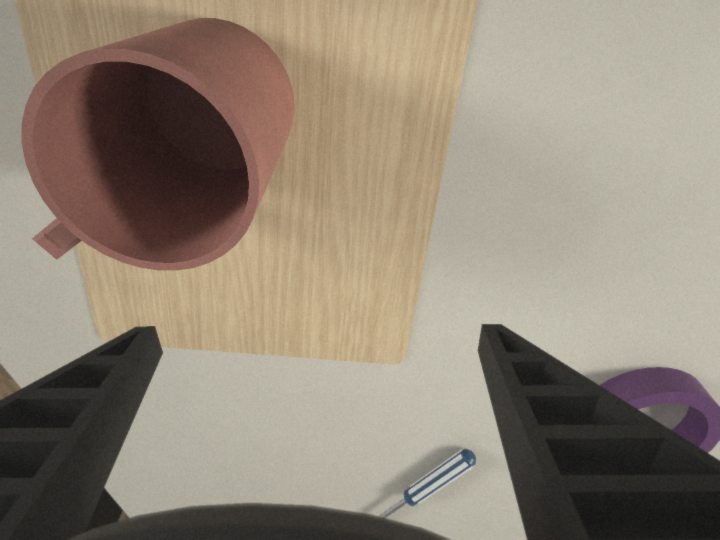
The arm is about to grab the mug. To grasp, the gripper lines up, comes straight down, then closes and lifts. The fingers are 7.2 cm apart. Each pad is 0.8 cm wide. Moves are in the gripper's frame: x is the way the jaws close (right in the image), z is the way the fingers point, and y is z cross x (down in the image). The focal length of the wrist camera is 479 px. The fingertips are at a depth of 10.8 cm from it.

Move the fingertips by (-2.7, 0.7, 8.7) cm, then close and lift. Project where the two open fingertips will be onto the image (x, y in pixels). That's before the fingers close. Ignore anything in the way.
(175, 206) and (360, 204)

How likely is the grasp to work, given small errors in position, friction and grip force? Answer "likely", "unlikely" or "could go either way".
likely

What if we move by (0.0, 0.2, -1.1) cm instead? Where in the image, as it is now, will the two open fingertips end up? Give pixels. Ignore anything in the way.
(143, 380) and (489, 378)
